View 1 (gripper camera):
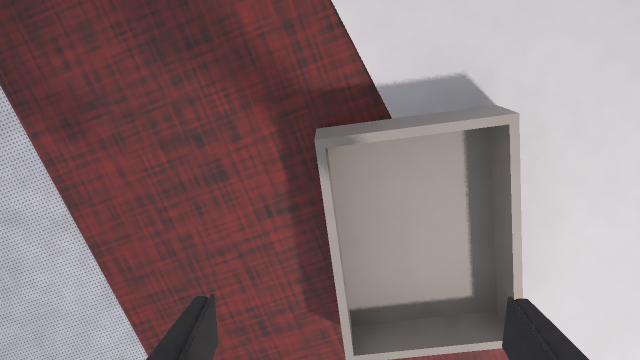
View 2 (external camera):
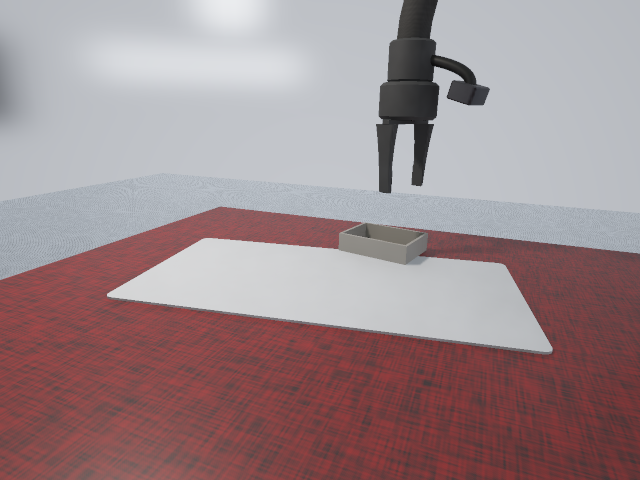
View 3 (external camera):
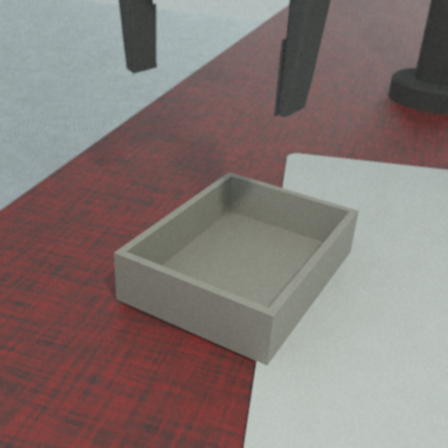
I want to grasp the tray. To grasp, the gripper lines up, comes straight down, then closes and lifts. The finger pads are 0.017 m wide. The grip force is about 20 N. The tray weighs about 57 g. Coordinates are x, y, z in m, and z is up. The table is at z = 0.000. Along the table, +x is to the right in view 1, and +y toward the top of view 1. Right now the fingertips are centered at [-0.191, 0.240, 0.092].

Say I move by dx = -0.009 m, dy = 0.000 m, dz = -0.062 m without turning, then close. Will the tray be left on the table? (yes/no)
yes

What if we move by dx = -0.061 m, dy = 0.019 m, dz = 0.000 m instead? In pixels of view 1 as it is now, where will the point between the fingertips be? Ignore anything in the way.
[154, 261]

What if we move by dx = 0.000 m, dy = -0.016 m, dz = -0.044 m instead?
[352, 294]

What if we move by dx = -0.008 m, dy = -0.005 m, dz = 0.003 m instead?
[333, 340]

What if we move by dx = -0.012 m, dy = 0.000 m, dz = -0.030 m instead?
[321, 273]
